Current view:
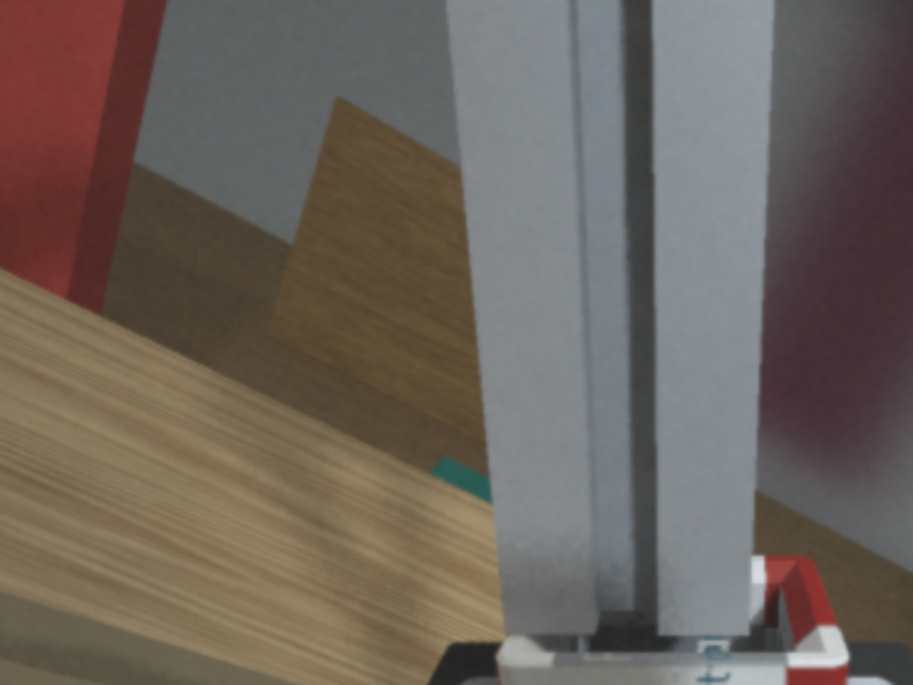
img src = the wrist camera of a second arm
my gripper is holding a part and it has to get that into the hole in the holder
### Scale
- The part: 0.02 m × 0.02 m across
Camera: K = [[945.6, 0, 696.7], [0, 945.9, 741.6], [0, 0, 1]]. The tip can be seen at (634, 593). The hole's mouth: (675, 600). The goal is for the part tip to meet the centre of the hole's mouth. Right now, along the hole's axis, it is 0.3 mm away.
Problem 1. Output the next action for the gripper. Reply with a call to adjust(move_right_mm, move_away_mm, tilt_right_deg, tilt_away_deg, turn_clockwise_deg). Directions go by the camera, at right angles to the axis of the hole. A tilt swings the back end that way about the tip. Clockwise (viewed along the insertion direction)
adjust(3.7, -1.3, -1, 0, 0)
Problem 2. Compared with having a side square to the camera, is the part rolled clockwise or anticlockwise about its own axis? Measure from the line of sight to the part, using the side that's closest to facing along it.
clockwise
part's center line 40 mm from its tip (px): (622, 55)
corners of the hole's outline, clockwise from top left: (574, 565), (781, 565), (801, 644), (544, 644)
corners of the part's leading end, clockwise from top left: (540, 558), (739, 560), (749, 635), (504, 633)
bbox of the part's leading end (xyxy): [504, 558, 749, 635]
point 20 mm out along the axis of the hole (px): (672, 363)
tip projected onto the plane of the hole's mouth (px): (634, 596)
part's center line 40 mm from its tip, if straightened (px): (616, 55)
